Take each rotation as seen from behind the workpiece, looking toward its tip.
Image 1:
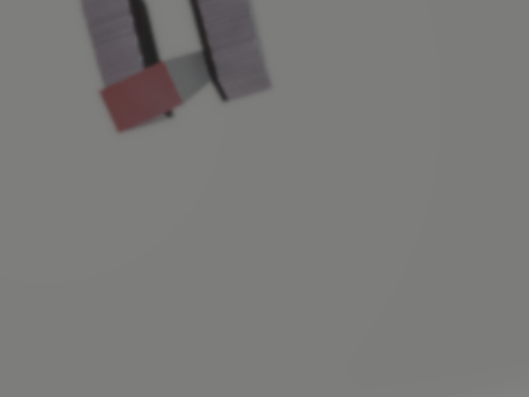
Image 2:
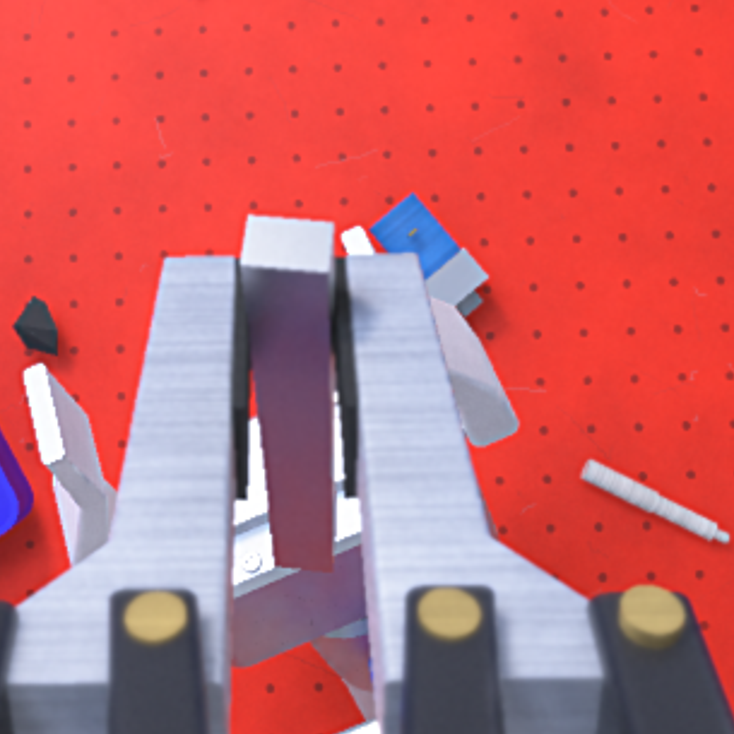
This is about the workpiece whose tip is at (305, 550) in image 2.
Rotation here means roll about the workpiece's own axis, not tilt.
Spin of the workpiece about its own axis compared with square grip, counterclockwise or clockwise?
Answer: clockwise
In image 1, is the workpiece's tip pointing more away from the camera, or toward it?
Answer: toward
